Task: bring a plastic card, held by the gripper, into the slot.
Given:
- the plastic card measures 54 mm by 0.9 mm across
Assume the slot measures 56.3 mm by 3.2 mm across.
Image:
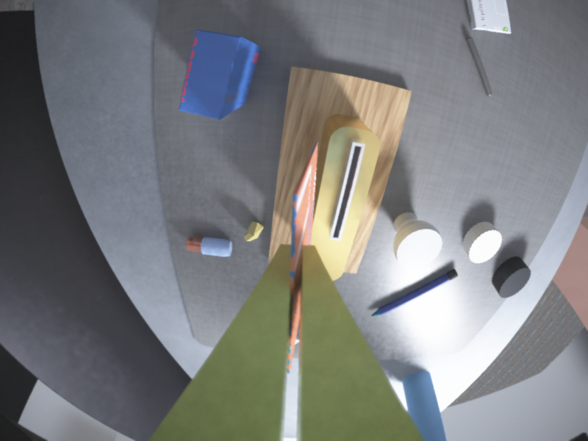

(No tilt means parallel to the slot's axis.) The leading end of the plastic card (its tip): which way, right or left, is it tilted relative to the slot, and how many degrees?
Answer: Right, 3.2°

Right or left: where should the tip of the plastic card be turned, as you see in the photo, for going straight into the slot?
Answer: left

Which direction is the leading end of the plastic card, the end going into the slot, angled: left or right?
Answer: right

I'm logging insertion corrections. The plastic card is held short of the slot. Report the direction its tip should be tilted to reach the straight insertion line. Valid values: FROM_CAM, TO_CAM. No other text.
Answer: TO_CAM

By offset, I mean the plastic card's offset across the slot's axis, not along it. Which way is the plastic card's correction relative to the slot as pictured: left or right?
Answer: Right

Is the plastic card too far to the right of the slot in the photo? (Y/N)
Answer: N

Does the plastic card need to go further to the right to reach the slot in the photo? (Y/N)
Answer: Y

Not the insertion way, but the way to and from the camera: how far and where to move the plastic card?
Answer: 6.8 mm farther from the camera

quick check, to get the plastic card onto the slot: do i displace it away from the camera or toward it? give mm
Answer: away from the camera, 6.8 mm

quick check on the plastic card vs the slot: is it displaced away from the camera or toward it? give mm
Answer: toward the camera, 6.8 mm

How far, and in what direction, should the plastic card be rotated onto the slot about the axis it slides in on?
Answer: 6.3 degrees clockwise

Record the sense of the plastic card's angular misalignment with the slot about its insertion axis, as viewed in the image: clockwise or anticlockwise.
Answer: anticlockwise

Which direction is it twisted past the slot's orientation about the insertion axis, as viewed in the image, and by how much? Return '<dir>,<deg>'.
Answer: counterclockwise,6.3
